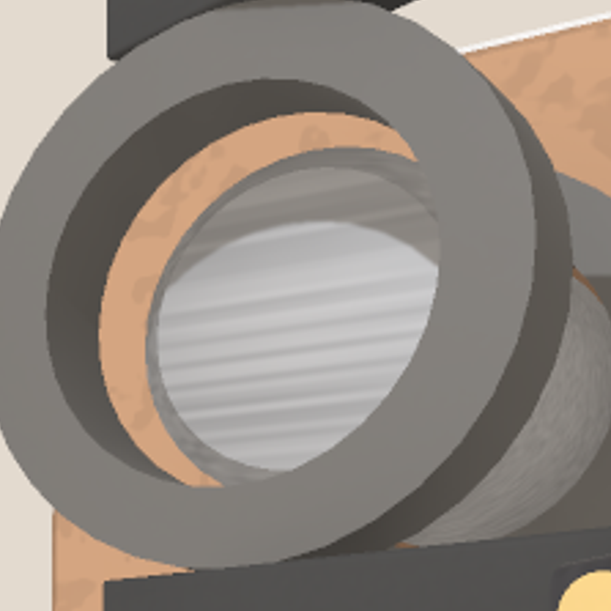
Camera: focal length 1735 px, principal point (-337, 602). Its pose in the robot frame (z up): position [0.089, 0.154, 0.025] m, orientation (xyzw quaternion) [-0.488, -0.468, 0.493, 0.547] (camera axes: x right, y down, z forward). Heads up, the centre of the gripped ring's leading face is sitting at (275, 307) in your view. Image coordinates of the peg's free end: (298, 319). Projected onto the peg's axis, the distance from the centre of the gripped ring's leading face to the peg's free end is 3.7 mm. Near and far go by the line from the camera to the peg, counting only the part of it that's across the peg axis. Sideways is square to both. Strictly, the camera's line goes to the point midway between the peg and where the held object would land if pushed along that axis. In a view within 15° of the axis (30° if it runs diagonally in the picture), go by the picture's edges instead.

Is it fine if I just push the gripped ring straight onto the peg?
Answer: Yes. It's lined up and straight, so push it straight on.
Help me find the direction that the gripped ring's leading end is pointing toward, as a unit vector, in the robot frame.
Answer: [-0.68, 0.73, 0.00]
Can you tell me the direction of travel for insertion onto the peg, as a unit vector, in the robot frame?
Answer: [-0.68, 0.73, 0.00]
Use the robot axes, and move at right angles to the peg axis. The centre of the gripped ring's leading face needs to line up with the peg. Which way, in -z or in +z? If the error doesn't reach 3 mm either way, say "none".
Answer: none
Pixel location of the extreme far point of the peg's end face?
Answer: (179, 259)
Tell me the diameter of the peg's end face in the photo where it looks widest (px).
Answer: 322
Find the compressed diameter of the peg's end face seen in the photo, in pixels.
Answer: 277
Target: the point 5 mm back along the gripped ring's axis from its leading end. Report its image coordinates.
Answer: (244, 291)
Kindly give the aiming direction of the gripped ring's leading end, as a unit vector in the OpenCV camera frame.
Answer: [0.68, 0.08, 0.73]
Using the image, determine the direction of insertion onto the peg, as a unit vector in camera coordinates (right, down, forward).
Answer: [0.68, 0.08, 0.73]
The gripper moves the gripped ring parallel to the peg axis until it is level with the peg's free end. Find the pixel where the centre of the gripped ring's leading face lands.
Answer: (298, 318)
